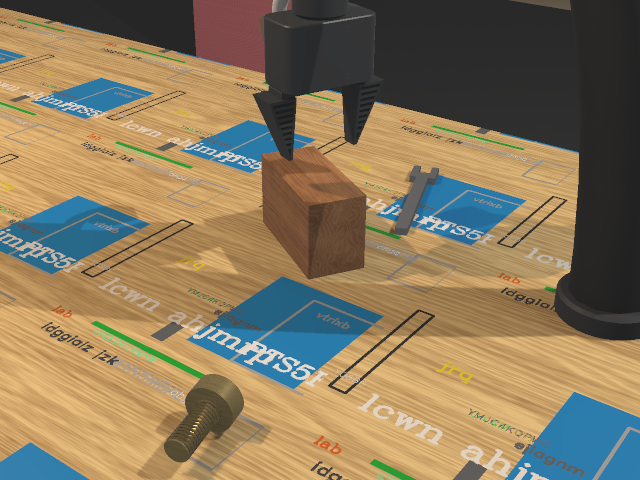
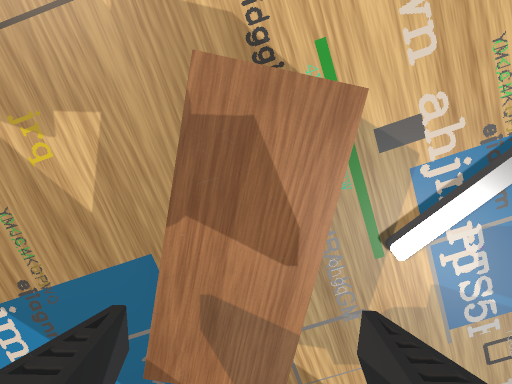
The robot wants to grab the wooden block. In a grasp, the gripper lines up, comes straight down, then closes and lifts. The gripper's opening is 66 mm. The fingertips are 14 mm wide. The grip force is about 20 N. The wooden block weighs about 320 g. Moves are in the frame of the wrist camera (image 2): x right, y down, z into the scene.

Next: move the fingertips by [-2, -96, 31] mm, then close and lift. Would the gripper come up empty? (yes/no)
yes

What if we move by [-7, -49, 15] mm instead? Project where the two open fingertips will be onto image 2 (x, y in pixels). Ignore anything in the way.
[124, 161] and [325, 167]

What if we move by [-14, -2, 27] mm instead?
[116, 292] and [298, 296]

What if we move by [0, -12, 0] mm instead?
[127, 283] and [359, 289]

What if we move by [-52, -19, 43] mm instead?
[38, 239] and [201, 243]

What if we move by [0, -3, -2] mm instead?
[125, 318] and [361, 323]

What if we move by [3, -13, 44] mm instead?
[174, 253] and [334, 257]
